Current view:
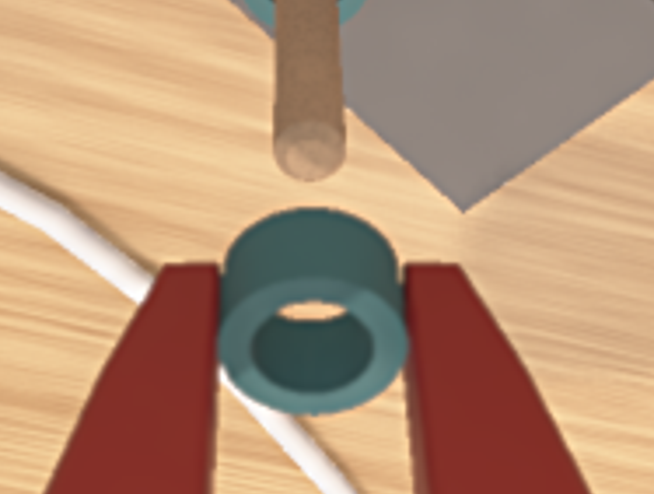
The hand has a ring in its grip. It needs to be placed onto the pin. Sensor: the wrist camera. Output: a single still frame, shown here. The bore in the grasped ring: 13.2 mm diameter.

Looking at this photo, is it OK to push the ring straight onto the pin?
Yes. It's lined up and straight, so push it straight on.

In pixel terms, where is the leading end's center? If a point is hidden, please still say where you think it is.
(310, 275)

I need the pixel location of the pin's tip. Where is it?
(310, 159)

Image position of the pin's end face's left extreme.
(286, 160)

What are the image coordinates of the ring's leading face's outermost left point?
(221, 278)

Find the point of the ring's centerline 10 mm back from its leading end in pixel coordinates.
(312, 336)

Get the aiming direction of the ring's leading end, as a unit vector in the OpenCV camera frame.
[0.00, -0.68, 0.73]

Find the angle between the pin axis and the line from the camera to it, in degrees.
36°

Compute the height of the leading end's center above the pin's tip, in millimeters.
23.0 mm

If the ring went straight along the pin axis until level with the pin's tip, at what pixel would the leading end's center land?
(307, 154)

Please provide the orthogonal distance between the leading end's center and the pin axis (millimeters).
0.8 mm
